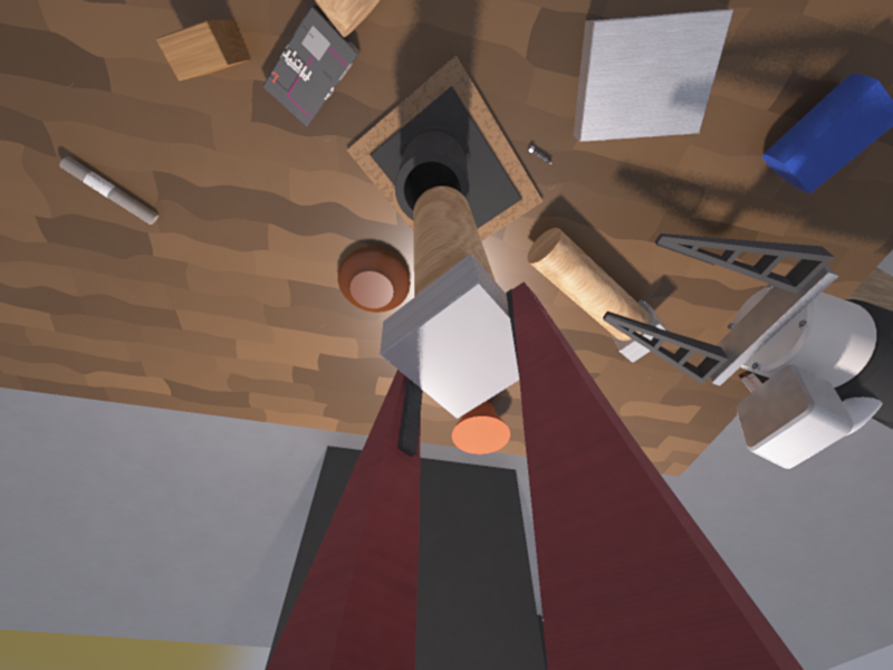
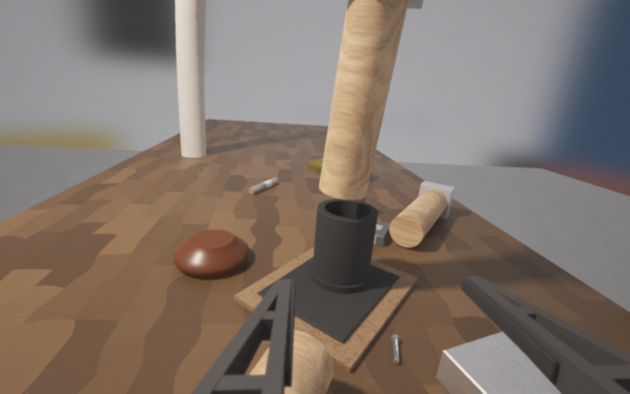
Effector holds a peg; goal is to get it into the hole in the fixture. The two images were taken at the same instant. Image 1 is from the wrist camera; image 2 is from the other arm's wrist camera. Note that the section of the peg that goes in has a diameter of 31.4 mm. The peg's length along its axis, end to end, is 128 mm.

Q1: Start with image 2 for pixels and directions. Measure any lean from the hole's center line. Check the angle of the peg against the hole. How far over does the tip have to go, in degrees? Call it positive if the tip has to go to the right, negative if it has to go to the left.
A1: +4°
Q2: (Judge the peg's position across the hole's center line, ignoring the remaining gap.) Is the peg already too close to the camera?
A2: Yes
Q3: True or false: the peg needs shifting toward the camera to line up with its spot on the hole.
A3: False
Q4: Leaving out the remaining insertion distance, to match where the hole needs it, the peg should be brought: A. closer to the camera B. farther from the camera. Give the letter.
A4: B
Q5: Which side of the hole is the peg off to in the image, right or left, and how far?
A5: Left, 4.7 mm
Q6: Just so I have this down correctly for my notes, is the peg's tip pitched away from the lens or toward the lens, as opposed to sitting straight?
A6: Away
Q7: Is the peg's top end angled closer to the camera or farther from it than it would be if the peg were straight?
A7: It's angled closer to the camera.
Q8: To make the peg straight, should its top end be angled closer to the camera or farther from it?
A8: It should be angled farther from the camera.
